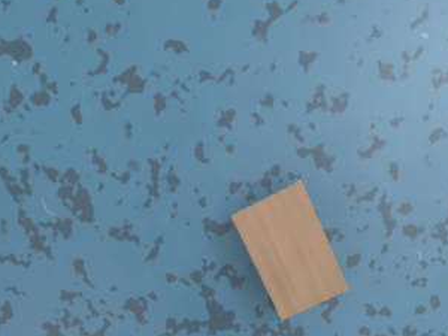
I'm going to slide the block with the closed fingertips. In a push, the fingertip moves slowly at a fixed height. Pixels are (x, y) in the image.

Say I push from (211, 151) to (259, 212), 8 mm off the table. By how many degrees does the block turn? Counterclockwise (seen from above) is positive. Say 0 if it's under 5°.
0
